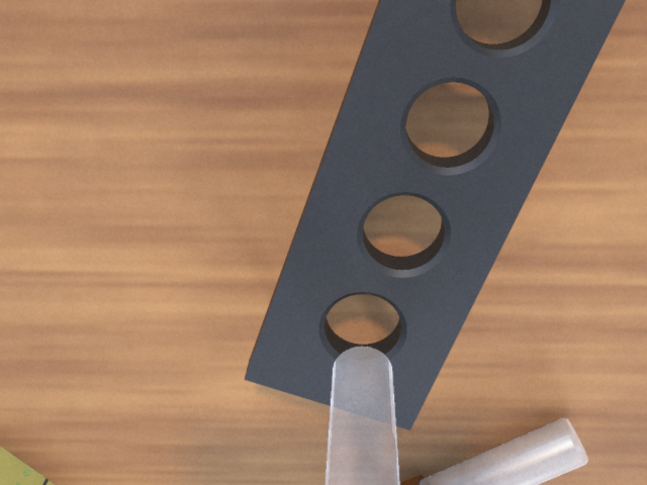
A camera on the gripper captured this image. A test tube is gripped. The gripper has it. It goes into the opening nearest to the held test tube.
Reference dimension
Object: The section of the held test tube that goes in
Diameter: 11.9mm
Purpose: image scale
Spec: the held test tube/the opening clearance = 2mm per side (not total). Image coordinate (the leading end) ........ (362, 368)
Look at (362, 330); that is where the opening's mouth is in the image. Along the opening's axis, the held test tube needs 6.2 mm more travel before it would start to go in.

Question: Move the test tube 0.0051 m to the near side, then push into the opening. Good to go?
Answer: Yes. It's already straight, so go ahead.
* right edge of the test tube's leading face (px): (389, 369)
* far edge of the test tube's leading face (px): (362, 390)
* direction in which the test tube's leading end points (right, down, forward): [0.03, -0.42, 0.91]
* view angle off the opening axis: 32°
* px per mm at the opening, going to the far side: 4.2
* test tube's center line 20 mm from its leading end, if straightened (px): (362, 435)
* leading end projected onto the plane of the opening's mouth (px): (362, 351)
